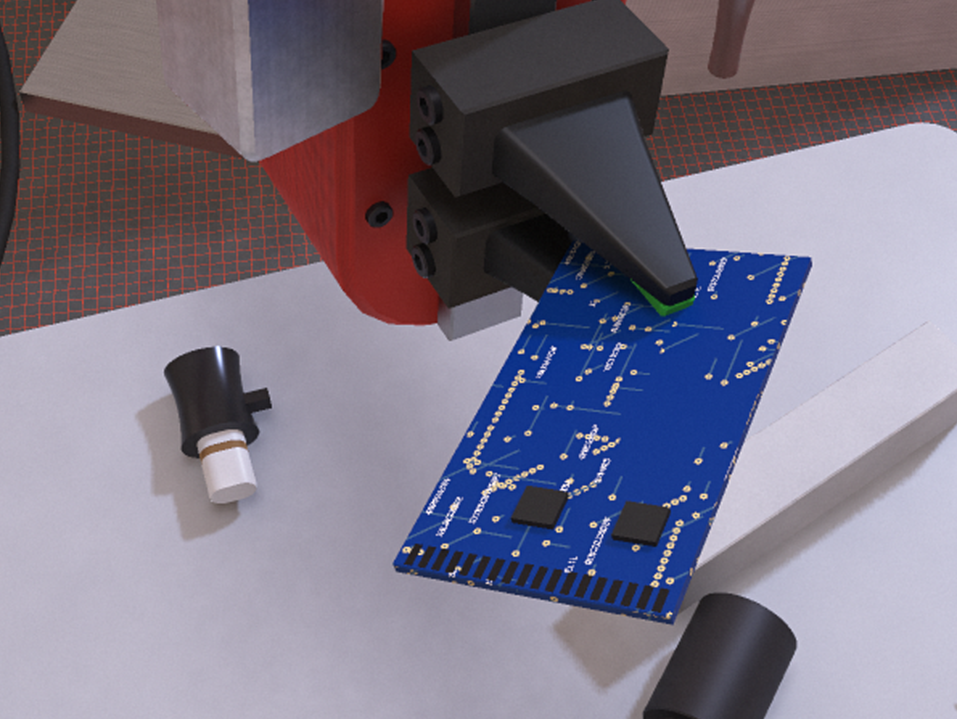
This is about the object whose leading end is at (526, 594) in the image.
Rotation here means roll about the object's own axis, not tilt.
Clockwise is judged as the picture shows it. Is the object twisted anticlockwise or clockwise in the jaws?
Anticlockwise
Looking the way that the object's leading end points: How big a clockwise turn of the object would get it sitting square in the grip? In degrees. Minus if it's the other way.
-18.2
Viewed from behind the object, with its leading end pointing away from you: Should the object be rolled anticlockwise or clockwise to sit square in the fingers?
Anticlockwise
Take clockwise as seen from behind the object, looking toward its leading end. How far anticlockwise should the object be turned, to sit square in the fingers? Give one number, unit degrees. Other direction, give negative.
18.2
